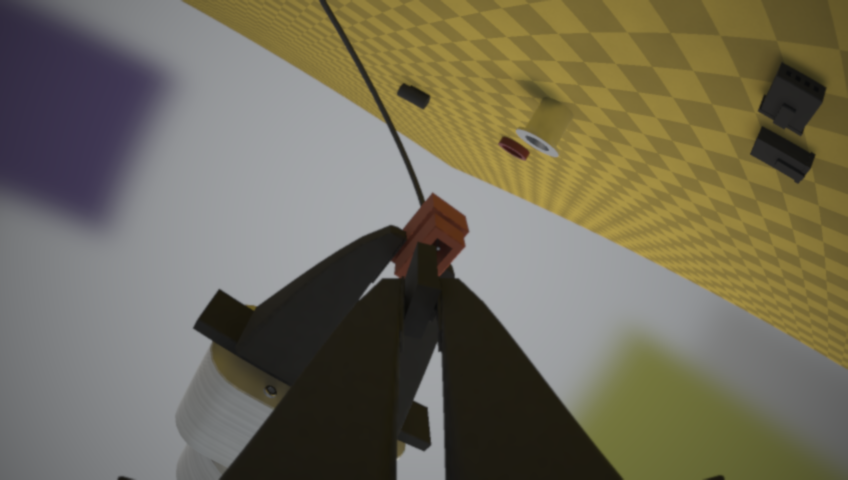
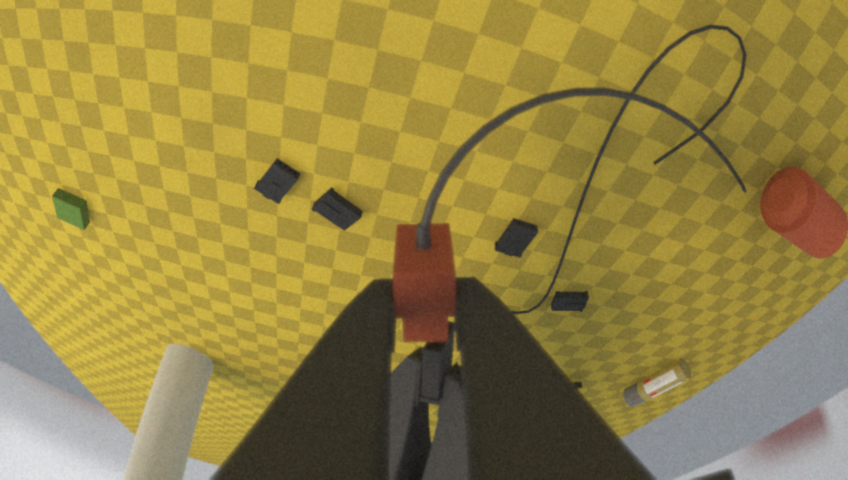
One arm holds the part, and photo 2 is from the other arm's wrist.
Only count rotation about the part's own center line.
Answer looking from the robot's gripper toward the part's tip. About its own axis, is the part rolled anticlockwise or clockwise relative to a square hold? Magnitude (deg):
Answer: 16.9° clockwise

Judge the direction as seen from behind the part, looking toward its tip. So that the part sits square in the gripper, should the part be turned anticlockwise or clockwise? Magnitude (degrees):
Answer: 16.9° anticlockwise
